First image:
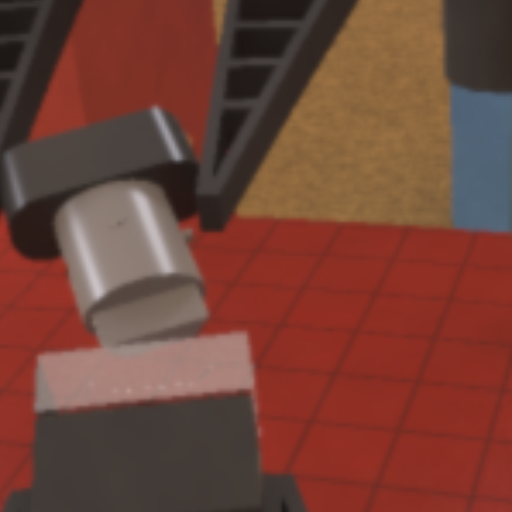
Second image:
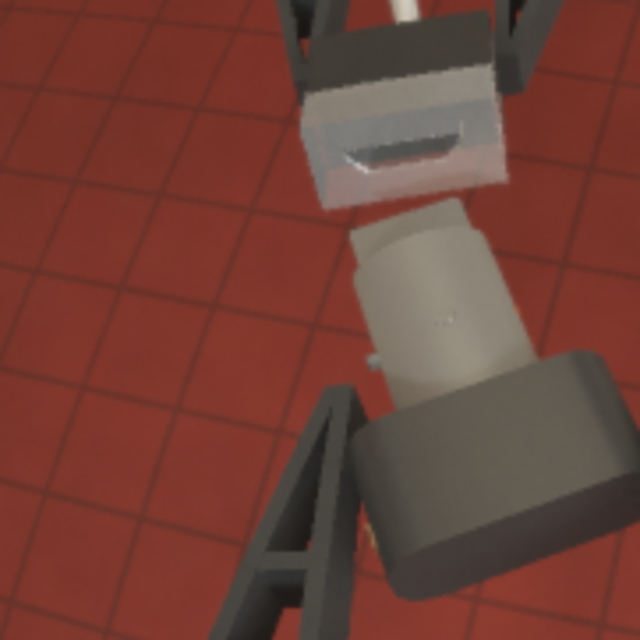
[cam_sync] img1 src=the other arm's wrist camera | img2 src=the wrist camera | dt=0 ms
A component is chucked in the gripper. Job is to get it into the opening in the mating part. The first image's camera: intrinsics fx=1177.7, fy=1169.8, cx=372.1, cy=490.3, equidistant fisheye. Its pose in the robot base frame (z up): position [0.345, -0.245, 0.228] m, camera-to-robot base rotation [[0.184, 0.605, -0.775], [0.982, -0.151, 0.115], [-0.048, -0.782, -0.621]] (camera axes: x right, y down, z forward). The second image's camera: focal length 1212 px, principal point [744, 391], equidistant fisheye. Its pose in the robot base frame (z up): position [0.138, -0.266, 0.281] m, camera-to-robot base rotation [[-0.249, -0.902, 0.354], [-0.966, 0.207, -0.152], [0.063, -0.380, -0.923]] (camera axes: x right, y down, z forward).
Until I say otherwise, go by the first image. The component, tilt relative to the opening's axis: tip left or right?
right
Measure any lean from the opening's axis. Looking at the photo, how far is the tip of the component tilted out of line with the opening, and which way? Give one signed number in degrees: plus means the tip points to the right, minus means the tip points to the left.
13°
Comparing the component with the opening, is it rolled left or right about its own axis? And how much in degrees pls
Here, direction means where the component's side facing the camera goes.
0°
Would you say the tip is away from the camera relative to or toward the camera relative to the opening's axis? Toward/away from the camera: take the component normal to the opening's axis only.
away
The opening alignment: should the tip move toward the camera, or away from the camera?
toward
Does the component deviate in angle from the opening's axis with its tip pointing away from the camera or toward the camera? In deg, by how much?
toward, 11°
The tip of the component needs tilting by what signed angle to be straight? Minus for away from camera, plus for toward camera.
-11°
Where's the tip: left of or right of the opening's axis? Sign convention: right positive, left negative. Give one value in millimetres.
1.0
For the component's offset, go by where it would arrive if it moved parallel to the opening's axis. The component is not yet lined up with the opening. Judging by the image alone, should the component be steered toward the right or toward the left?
Toward the left
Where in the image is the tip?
[157, 339]
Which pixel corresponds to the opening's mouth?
[149, 376]
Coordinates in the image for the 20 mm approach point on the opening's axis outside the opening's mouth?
[148, 253]
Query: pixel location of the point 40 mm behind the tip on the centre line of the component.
[97, 176]
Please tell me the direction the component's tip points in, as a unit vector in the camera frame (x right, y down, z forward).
[0.36, 0.71, -0.61]
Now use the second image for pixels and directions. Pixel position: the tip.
[405, 221]
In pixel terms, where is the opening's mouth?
[404, 154]
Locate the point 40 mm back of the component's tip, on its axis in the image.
[508, 487]
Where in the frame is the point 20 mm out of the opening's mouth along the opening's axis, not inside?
[400, 257]
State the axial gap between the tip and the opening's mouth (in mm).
8.6 mm
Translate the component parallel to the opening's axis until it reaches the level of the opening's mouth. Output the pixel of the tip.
[406, 179]
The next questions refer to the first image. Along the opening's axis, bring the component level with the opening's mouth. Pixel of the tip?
[158, 395]
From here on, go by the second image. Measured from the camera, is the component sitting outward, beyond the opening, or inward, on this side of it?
Outward
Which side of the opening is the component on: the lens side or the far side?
the far side
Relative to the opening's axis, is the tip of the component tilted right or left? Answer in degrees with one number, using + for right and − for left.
-16
